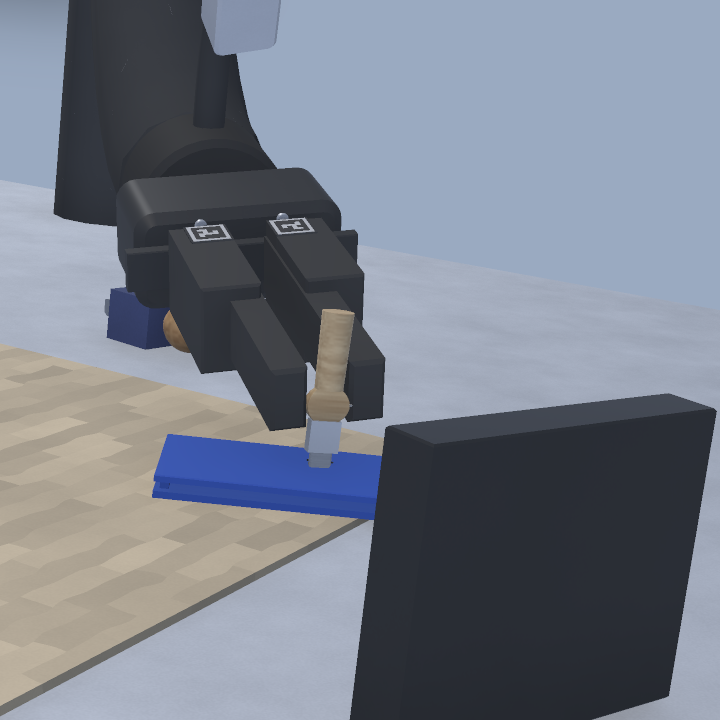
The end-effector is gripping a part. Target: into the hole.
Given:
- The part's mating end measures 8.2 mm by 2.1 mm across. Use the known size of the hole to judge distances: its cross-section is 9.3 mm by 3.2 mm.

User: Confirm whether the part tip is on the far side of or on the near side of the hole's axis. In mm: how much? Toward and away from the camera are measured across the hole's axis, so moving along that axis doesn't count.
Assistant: 8.1 mm to the near side
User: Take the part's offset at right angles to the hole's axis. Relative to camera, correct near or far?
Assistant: Far
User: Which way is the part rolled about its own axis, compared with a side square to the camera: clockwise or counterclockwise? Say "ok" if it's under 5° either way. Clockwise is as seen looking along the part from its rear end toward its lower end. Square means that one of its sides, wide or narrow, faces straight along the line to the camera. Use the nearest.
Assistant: Counterclockwise
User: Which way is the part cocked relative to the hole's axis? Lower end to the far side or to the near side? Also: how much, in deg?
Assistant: 3° to the near side
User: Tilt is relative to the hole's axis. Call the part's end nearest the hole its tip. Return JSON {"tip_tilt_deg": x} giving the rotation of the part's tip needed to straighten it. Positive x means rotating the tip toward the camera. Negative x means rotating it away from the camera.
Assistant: {"tip_tilt_deg": -3}
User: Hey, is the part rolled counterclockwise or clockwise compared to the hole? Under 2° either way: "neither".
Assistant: Counterclockwise
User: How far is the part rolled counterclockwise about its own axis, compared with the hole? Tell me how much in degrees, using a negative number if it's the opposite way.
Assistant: 16
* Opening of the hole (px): (319, 461)
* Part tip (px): (319, 467)
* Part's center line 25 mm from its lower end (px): (327, 397)
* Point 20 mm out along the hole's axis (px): (326, 406)
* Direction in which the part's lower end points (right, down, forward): [-0.13, 0.98, 0.17]
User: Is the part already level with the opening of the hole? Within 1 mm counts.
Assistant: Yes
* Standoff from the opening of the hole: 0.3 mm
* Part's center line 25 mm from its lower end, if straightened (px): (326, 397)
